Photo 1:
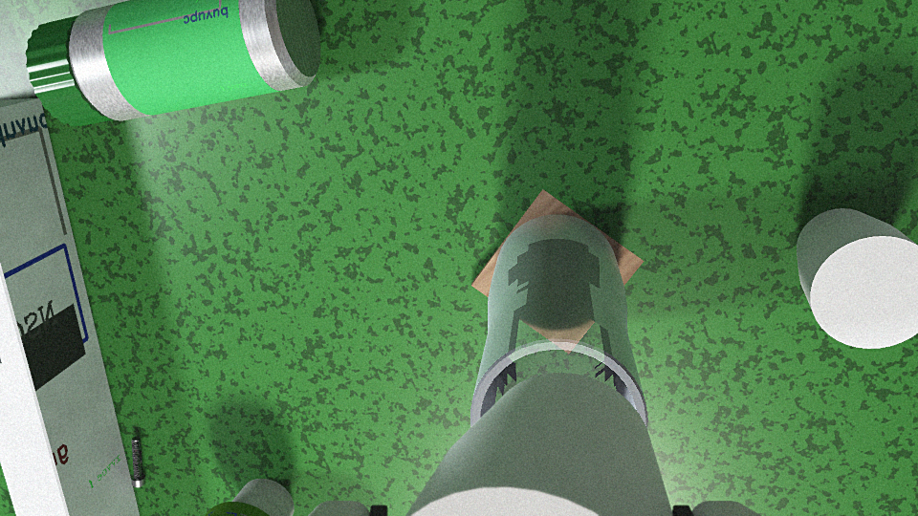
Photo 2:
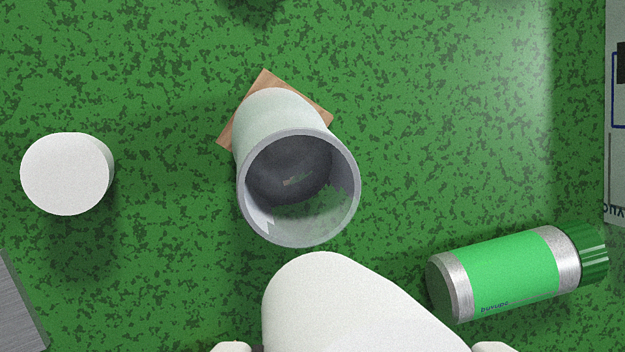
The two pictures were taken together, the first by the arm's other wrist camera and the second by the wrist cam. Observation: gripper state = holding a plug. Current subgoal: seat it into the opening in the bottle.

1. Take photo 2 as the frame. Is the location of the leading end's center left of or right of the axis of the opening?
Left
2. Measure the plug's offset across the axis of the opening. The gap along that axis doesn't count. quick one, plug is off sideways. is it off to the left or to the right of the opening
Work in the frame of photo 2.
to the left
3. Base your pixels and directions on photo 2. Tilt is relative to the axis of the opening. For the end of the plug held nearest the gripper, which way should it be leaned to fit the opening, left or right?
left
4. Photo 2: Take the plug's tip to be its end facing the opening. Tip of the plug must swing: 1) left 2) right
2
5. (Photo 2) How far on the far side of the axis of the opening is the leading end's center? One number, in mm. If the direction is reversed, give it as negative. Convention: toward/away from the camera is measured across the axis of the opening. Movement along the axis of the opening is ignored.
+11.9
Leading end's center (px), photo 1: (566, 450)
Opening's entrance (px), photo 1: (557, 422)
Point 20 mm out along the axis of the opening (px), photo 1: (558, 485)
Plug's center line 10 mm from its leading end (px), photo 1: (555, 493)
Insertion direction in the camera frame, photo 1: [0.12, -0.25, 0.96]
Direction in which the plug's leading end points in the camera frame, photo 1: [0.25, -0.25, 0.93]
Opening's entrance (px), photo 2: (299, 189)
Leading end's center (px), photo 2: (317, 305)
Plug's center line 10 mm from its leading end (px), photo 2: (333, 332)
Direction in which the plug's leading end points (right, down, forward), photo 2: [-0.25, -0.21, 0.94]
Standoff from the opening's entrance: 33.6 mm
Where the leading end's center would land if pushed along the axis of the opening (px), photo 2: (298, 241)
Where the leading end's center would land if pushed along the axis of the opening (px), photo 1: (563, 352)
